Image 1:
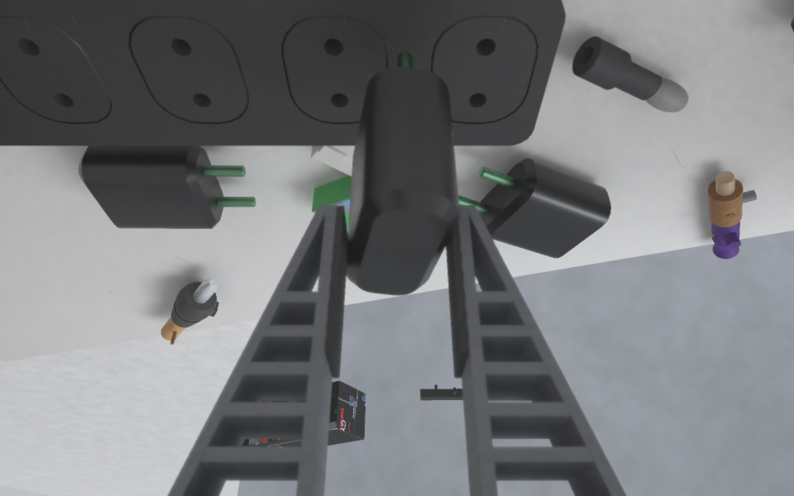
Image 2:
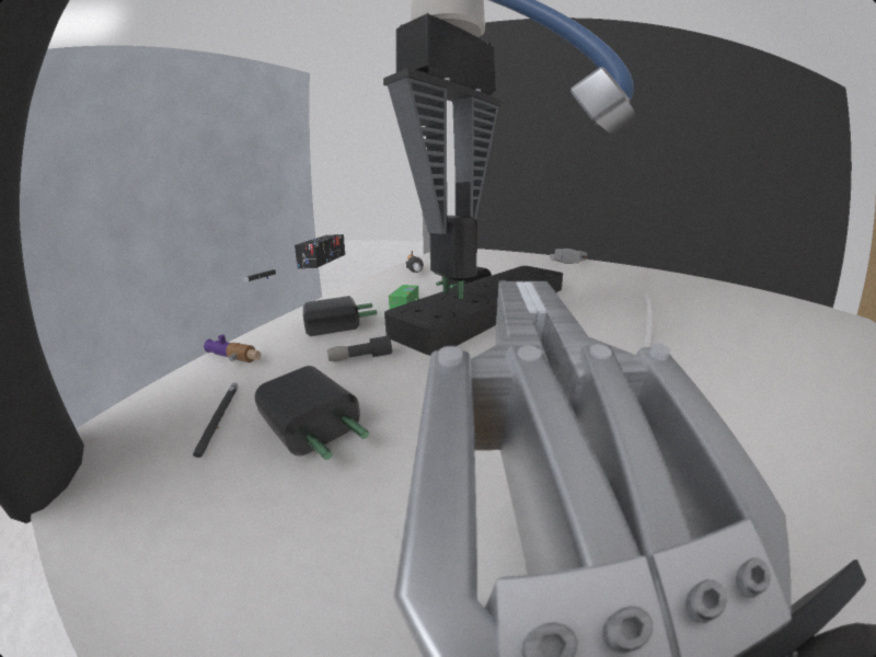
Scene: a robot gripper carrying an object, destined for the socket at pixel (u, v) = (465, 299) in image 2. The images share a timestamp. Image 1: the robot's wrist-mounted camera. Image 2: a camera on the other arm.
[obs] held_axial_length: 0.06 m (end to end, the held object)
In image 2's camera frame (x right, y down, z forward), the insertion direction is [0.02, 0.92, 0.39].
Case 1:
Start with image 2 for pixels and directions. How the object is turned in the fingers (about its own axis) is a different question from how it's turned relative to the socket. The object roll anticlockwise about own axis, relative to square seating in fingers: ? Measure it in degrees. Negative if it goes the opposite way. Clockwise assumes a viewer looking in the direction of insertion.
-12

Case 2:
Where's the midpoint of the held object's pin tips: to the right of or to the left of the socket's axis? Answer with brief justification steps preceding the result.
Leading end at x=452, y=295, socket at x=465, y=299
Gap along the axis ≈ 7.8 mm
Pushed straight in, it lands at x=453, y=305
Its miss has a component of 12.5 px to the left
Scale that way ≈ 1.27 px/mm
Offset = 12.5 / 1.27 = 9.8 mm
Answer: Left

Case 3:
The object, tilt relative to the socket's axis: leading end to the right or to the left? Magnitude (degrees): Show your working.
Leading end at x=452, y=295
50 mm back along its center line: x=452, y=230
If it were straight, that would be at x=452, y=230
The difference has a component of 0.0 px to the left
At about 1.39 px/mm, that's 0.0 / 1.39 = 0.0 mm
Its rear end leans asin(0.0 / 50) = 0° that way
Answer: 0 degrees

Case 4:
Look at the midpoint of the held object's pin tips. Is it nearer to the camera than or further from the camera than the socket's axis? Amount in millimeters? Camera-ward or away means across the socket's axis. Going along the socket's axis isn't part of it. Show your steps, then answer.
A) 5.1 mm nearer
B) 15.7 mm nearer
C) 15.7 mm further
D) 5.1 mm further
Image 2: leading end at x=452, y=295, socket at x=465, y=299
Image 1: leading end at x=397, y=85, socket at x=336, y=75
Let g be the gap along the axis, d the offset away from image 2's camera, and s the offset to the right in image 2
s ≈ -9.9 mm
In image 2 it looks 2.5 mm out along the axis: 0.95 g + 0.31 d + 0.01 s = 2.5
In image 1 it looks 17.7 mm across the axis (right is positive): -0.65 d - 0.76 s = 17.7
Solving: g = 7.8 mm, d = -15.7 mm
Answer: B

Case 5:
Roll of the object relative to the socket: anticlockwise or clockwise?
Clockwise

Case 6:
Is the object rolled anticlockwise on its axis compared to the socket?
No
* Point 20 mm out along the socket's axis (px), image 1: x=332, y=120
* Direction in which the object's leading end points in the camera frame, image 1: [0.00, -0.82, 0.57]
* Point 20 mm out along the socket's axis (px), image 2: x=465, y=275
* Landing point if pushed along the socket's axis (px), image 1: x=397, y=68
